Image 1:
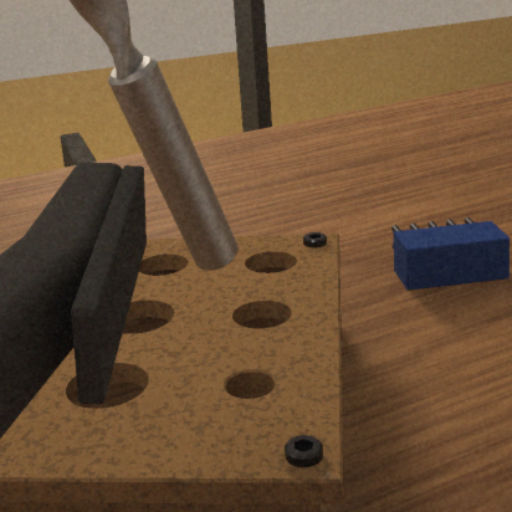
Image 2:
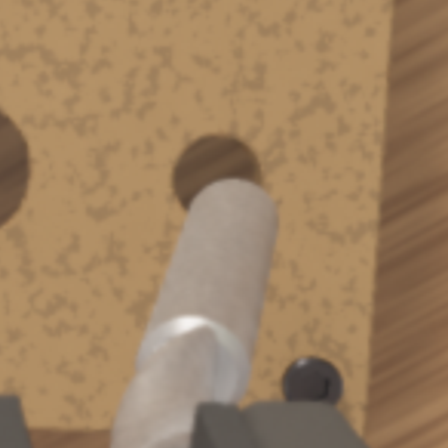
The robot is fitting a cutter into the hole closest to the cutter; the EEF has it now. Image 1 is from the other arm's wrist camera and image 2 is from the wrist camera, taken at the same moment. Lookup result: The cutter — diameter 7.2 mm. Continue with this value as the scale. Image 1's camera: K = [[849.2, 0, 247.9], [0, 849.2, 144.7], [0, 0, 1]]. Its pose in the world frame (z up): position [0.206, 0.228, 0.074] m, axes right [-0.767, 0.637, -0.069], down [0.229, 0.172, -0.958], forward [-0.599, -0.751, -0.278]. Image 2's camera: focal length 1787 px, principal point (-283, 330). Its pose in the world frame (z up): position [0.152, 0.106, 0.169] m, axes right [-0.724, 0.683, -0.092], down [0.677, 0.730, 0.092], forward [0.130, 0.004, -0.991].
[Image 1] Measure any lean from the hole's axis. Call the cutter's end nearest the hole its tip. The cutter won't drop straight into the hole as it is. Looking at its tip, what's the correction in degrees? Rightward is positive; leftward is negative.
-16°

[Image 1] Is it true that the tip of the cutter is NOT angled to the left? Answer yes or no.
yes

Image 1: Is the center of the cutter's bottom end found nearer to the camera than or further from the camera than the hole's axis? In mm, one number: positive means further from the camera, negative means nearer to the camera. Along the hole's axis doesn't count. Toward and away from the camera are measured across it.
-3

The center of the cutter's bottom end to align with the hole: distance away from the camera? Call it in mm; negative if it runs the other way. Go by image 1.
3

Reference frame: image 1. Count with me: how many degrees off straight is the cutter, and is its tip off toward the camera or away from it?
13 degrees, away from the camera.

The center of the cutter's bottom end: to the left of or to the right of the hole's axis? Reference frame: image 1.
left

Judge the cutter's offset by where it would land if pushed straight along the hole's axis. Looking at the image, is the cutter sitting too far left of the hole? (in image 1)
Yes
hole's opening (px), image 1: (250, 383)
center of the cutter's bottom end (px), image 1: (218, 257)
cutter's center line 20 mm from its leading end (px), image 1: (170, 153)
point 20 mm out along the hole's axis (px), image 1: (241, 273)
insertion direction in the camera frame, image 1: [0.07, 0.96, 0.28]
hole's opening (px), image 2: (218, 179)
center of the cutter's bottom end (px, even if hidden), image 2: (233, 220)
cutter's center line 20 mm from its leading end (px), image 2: (211, 300)
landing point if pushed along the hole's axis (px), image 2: (184, 211)
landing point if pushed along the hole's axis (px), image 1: (229, 394)

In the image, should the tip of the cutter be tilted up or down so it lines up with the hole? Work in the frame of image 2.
down

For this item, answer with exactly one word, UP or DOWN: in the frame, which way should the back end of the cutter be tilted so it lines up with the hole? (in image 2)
UP

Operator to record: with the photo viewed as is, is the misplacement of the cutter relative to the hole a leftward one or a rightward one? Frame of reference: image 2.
Leftward
